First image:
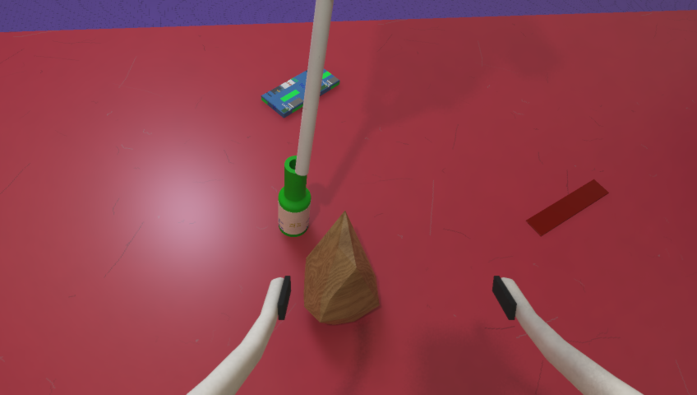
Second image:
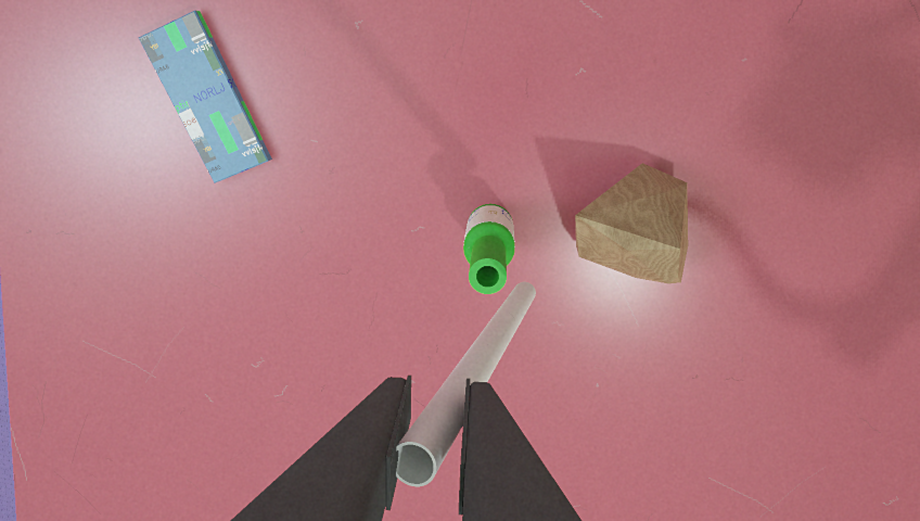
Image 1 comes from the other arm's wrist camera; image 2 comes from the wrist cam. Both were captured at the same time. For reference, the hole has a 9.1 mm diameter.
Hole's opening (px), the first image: (296, 164)
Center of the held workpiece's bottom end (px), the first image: (301, 171)
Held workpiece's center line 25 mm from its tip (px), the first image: (306, 137)
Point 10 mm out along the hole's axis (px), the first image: (296, 154)
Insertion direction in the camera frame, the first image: [-0.12, 0.58, 0.81]
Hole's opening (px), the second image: (487, 276)
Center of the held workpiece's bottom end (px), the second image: (524, 292)
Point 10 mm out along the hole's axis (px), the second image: (487, 285)
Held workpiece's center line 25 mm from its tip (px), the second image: (514, 309)
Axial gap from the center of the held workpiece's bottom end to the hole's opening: 10.3 mm
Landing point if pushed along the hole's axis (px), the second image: (523, 282)
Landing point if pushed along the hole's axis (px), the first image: (301, 181)
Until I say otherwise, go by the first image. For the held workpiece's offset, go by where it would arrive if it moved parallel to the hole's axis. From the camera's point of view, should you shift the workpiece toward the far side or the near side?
The far side
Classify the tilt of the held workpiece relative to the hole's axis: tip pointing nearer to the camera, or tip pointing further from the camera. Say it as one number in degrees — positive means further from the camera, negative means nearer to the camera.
-13
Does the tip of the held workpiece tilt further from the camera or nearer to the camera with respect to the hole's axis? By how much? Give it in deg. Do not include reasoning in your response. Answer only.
Nearer, 13 degrees
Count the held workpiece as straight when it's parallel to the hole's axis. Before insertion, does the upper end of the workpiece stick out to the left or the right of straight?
right
